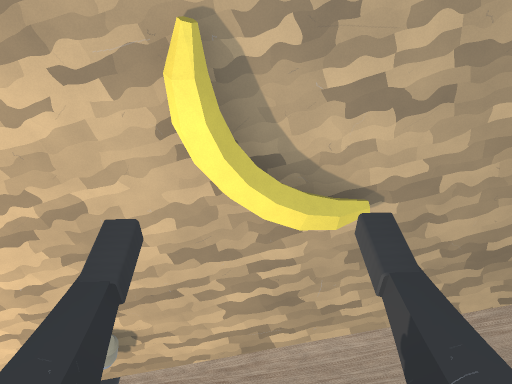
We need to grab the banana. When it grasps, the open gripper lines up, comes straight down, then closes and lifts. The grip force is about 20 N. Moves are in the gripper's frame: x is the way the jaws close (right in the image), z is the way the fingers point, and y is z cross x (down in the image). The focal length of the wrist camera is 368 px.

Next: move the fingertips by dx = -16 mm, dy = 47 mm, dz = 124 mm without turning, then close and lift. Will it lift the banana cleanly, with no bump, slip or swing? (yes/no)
no
